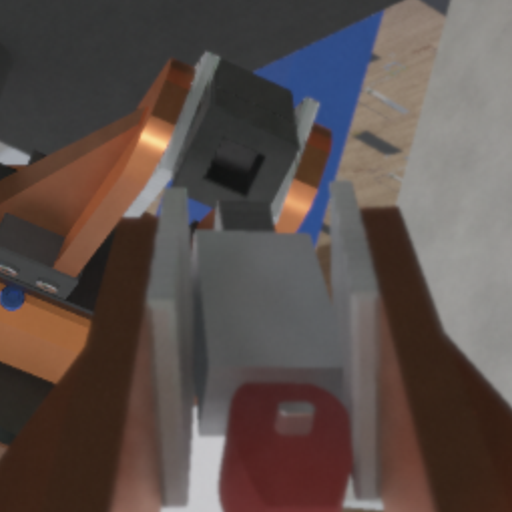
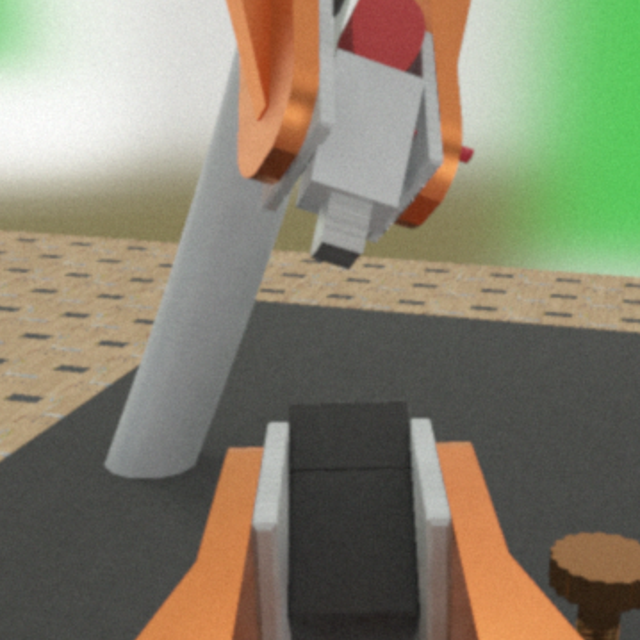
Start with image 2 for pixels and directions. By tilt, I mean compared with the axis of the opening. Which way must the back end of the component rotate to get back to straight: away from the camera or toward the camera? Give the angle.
Away from the camera, 10°
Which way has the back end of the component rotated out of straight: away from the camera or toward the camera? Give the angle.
Toward the camera, 10°
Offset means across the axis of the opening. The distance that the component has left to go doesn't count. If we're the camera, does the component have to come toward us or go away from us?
toward us
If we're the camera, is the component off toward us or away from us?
away from us
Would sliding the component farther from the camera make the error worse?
Yes
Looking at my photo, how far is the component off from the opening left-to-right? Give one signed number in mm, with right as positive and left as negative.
-1 mm
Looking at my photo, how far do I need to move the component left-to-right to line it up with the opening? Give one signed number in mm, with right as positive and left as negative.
+1 mm
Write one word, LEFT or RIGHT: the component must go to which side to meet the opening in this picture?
RIGHT
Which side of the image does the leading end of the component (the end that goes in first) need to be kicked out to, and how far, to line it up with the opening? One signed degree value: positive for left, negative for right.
-11°
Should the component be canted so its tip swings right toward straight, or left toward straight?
Right
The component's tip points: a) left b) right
a
